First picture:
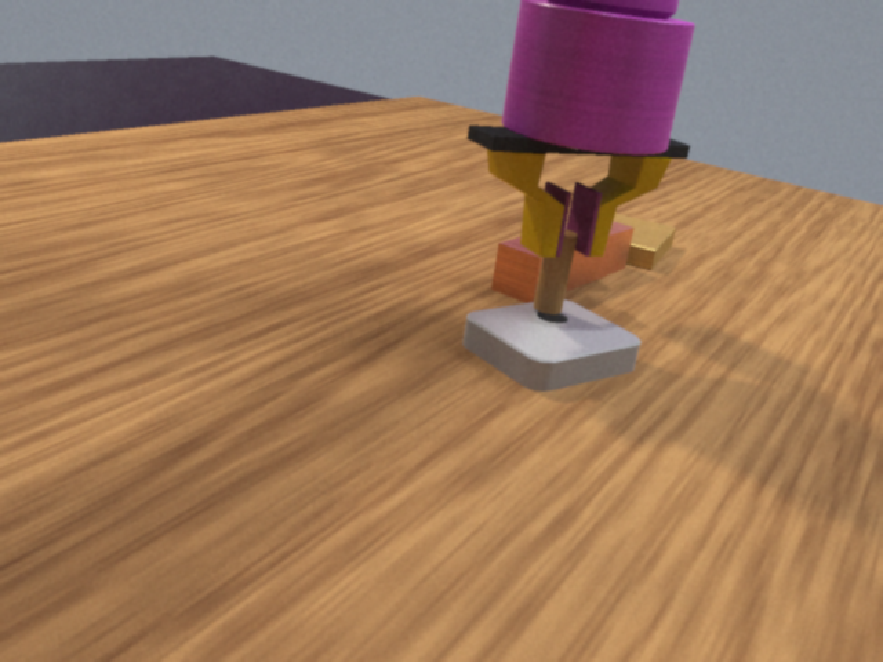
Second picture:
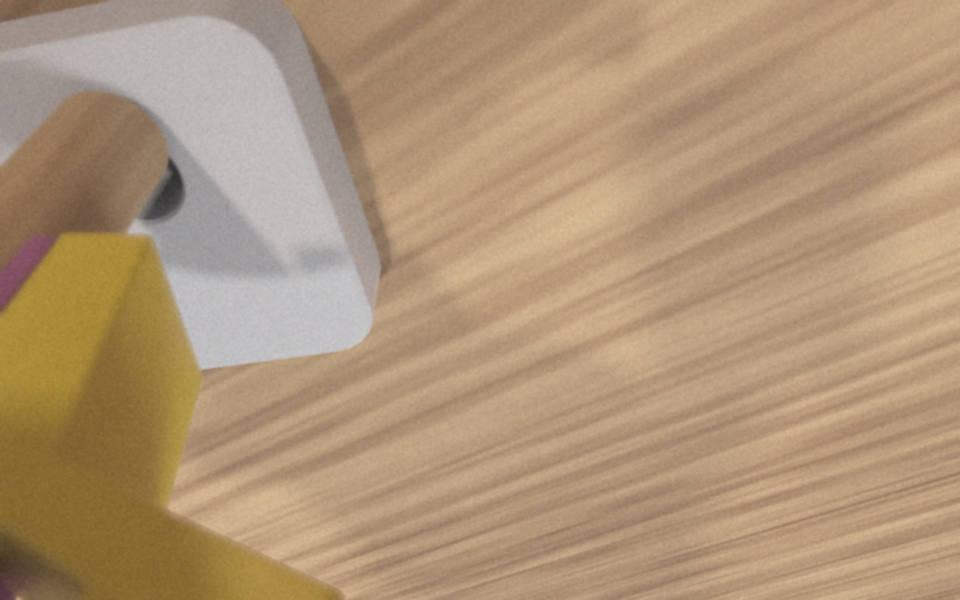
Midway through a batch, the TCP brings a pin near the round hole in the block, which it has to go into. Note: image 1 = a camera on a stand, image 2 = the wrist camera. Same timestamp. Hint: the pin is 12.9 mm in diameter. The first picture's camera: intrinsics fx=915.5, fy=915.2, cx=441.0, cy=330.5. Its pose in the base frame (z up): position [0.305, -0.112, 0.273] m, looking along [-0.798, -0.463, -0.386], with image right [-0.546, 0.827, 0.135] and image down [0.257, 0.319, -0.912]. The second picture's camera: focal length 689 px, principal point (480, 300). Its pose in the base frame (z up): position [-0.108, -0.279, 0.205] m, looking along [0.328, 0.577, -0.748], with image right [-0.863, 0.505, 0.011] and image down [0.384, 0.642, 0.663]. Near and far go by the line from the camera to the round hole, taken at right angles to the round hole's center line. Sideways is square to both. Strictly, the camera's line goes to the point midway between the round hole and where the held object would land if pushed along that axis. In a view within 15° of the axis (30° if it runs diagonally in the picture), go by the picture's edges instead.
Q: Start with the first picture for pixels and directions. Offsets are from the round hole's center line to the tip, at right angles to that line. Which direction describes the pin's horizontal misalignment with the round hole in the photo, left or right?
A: Left
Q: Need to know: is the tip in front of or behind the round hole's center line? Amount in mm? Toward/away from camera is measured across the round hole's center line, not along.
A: 5.3 mm behind
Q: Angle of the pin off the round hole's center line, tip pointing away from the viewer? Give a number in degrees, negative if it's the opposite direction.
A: 0
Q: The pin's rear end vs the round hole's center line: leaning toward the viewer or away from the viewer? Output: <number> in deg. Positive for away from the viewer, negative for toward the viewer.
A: 0
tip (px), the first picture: (547, 308)
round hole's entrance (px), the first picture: (552, 316)
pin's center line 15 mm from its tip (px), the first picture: (553, 277)
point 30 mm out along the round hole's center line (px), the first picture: (565, 252)
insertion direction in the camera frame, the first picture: [-0.14, 0.91, 0.39]
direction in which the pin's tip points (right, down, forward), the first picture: [-0.15, 0.91, 0.39]
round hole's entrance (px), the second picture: (127, 179)
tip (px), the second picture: (111, 141)
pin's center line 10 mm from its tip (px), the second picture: (77, 187)
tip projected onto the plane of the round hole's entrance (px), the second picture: (116, 135)
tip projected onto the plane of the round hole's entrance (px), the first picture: (546, 311)
